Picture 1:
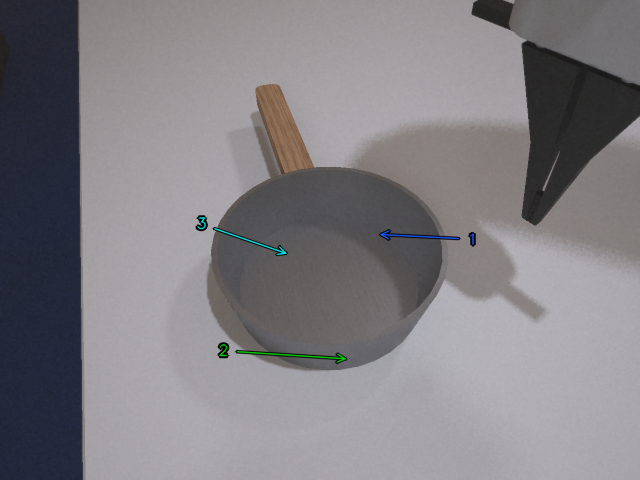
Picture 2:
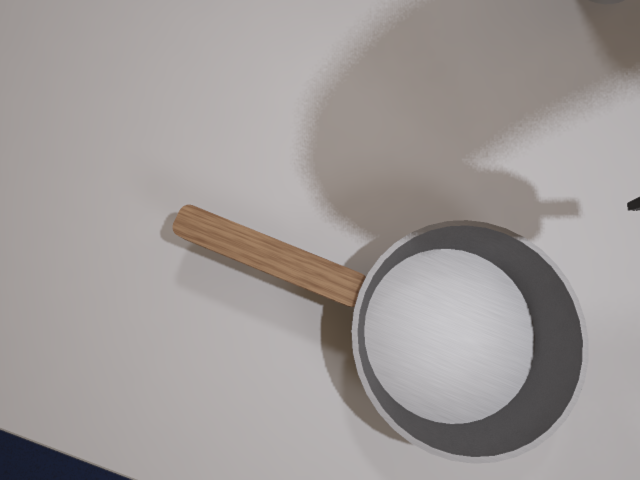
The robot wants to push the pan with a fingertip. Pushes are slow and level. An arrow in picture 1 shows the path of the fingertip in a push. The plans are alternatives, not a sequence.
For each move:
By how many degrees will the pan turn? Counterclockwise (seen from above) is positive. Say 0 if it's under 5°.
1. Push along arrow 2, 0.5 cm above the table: 32
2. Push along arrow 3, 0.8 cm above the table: 0
